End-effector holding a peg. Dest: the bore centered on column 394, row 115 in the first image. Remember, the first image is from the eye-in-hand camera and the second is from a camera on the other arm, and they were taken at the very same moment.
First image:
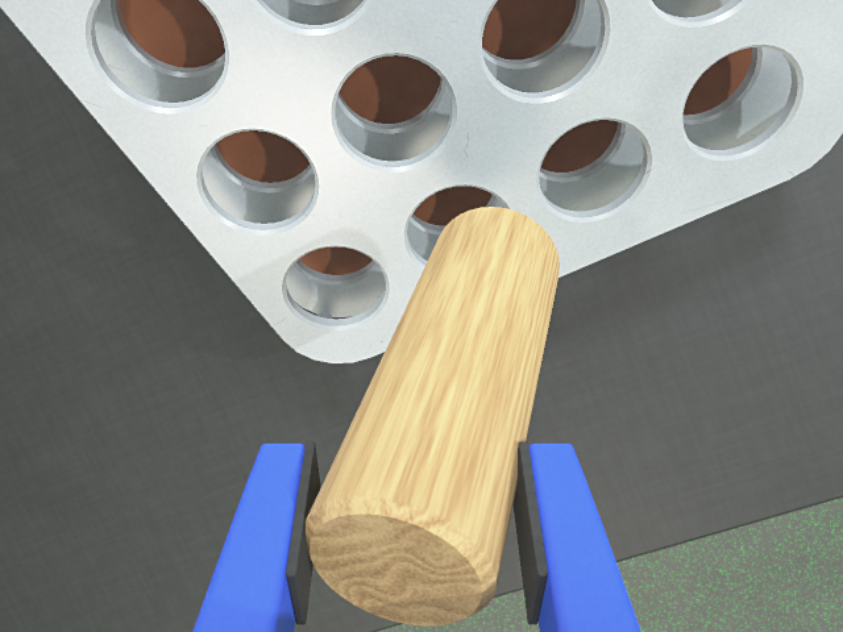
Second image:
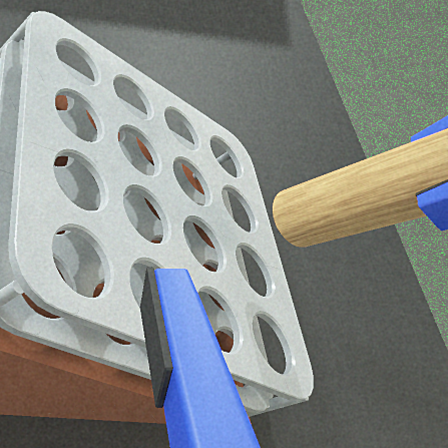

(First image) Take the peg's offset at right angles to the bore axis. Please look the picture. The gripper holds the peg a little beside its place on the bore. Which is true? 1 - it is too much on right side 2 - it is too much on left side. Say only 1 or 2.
1
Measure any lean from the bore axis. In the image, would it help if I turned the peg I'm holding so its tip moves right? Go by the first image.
No
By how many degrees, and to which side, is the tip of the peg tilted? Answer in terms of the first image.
19° to the right
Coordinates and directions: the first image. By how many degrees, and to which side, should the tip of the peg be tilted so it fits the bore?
19° to the left
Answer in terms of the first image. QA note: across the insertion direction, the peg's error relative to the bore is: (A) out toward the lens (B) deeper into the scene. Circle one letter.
B
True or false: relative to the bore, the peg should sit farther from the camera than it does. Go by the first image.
False
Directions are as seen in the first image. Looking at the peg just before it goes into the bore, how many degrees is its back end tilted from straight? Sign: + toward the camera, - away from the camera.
+7°
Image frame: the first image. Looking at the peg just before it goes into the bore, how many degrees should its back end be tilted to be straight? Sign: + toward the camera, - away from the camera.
-7°
